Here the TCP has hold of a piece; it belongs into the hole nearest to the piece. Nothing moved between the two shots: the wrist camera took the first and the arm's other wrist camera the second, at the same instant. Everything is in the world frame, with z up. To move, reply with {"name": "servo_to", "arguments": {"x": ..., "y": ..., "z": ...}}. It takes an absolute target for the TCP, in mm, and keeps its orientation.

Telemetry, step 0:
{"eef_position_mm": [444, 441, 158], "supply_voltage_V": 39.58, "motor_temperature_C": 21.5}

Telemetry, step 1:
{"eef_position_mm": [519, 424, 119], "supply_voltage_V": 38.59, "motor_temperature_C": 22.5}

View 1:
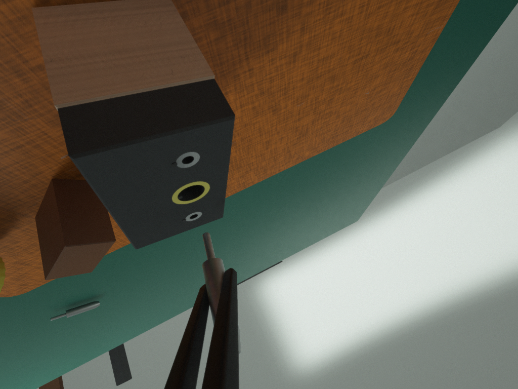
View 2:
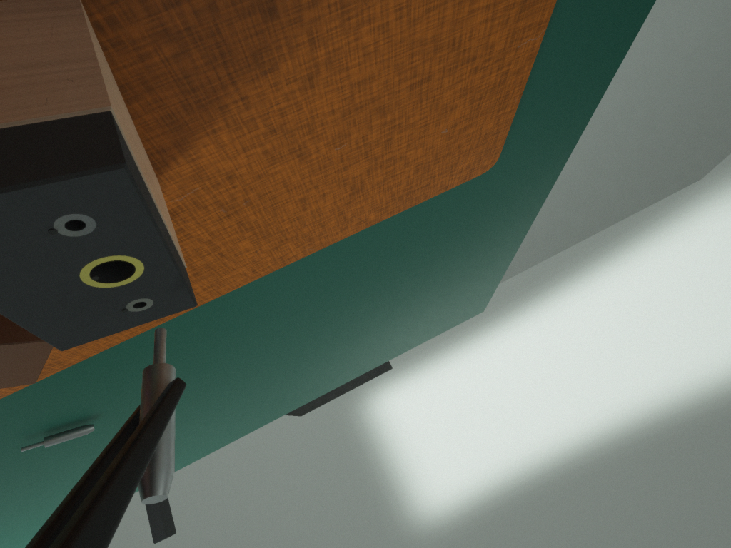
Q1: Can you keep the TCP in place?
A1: {"name": "servo_to", "arguments": {"x": 519, "y": 424, "z": 119}}

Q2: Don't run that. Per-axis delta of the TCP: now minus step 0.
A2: [75, -17, -39]
